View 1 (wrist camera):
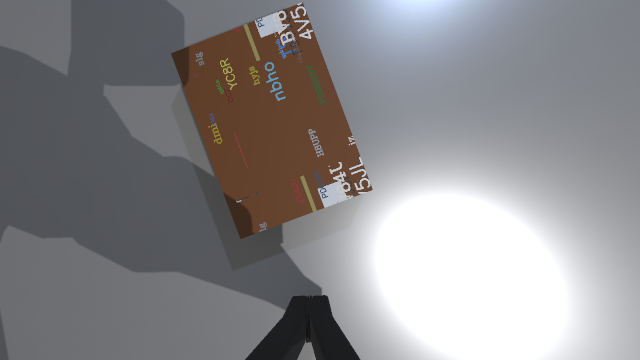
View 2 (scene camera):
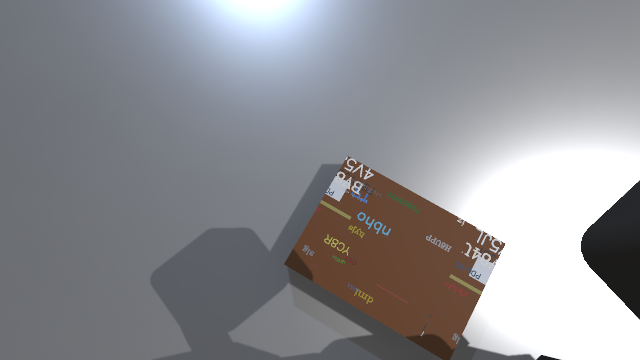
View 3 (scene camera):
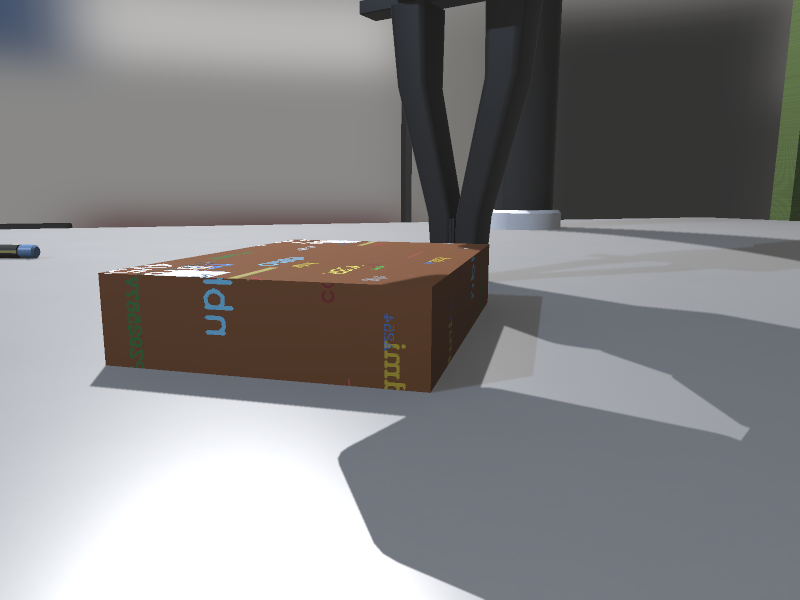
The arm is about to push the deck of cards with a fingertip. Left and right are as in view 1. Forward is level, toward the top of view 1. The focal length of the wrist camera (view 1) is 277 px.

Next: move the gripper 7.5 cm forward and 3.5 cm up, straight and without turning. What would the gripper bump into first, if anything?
Nothing
